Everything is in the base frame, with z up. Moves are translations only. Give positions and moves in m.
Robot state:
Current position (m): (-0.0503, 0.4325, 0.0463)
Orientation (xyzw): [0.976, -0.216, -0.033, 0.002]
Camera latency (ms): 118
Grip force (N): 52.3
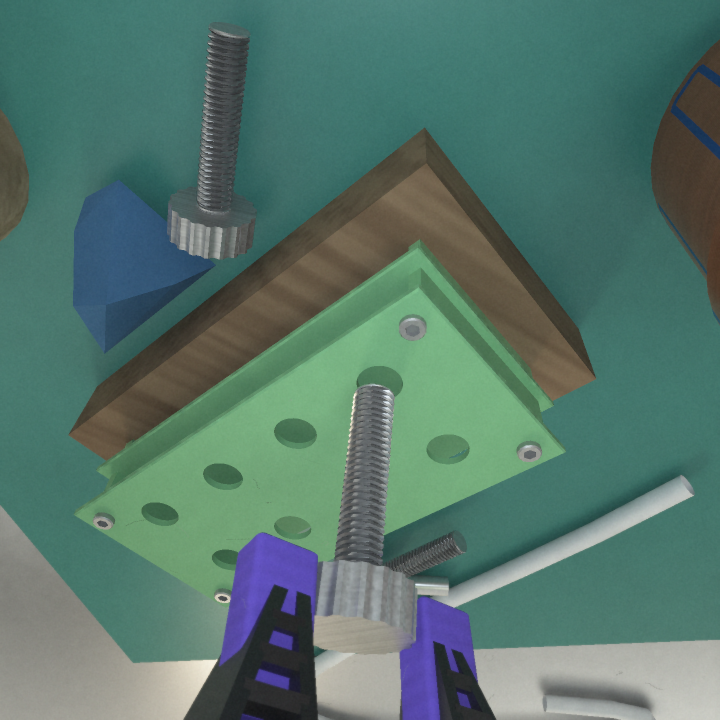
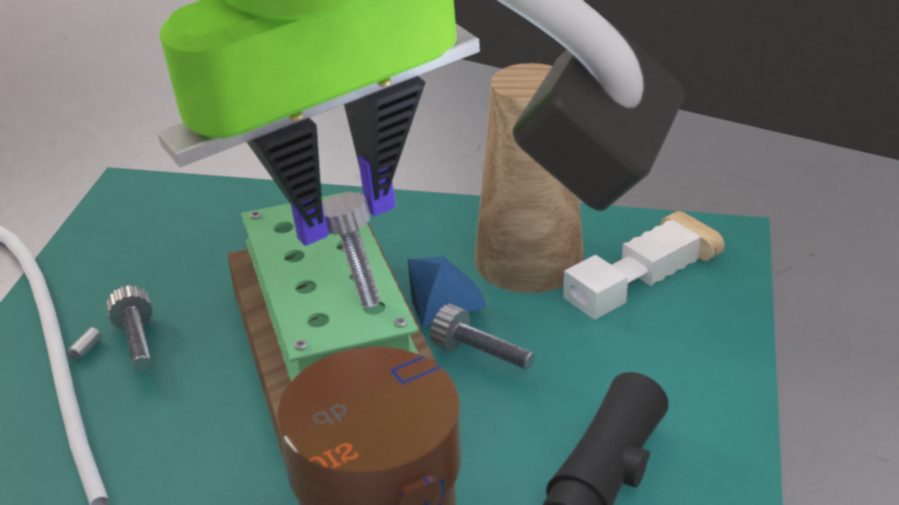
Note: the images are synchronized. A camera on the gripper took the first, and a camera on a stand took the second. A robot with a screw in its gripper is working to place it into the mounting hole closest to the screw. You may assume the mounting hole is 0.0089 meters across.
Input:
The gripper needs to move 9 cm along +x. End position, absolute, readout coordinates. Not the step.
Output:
(0.0397, 0.4325, 0.0463)
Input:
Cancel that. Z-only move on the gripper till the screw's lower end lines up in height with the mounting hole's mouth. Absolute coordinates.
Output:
(-0.0503, 0.4325, 0.0451)
